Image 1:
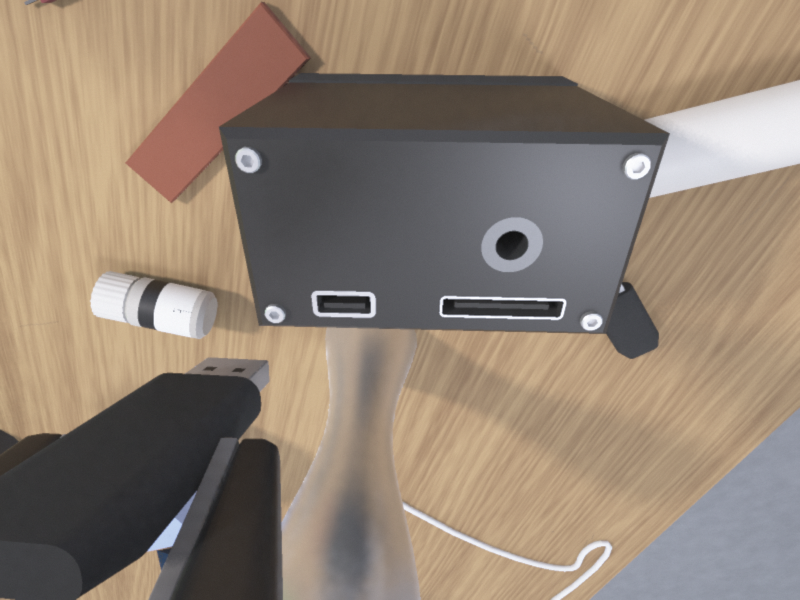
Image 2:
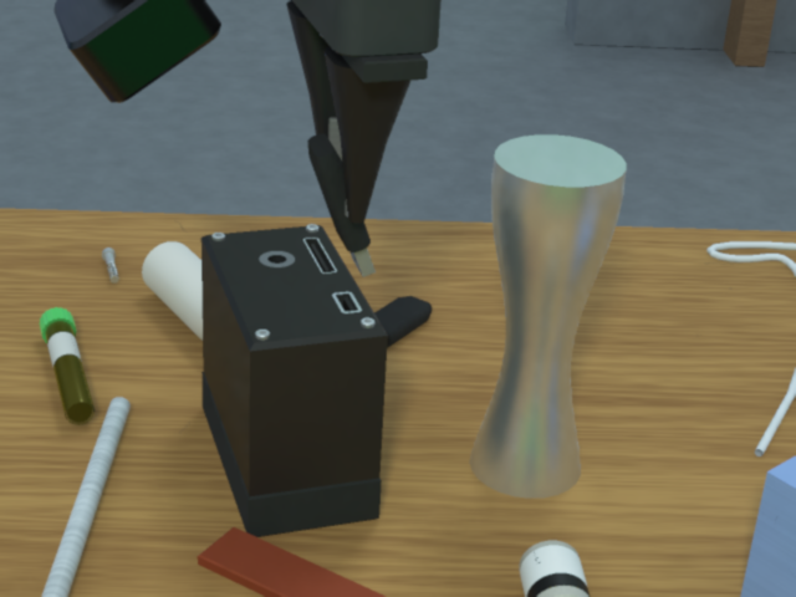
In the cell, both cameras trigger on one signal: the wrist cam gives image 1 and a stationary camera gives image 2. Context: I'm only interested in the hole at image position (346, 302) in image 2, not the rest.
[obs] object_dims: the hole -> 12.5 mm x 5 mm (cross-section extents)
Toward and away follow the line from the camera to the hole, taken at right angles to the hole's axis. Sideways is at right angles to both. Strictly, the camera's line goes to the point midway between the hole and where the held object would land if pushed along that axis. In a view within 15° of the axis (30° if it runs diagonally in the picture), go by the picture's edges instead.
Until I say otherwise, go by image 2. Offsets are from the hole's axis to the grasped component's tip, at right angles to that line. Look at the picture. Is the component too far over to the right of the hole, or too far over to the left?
right

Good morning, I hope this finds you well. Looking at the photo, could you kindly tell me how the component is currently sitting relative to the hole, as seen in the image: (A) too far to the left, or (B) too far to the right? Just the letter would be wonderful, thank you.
B

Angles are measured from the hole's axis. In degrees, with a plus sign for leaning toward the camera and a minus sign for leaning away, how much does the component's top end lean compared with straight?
+9°

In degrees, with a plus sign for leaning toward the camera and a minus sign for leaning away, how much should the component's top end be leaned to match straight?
-9°

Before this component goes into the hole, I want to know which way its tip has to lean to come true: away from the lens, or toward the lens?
Toward the lens

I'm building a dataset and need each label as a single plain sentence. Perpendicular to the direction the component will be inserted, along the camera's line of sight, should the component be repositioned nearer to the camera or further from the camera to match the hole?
It should be repositioned further from the camera.

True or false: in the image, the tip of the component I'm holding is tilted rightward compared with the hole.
True

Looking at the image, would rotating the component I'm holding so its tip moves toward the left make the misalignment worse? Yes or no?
No

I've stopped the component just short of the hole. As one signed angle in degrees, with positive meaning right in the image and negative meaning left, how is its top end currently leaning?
-18°
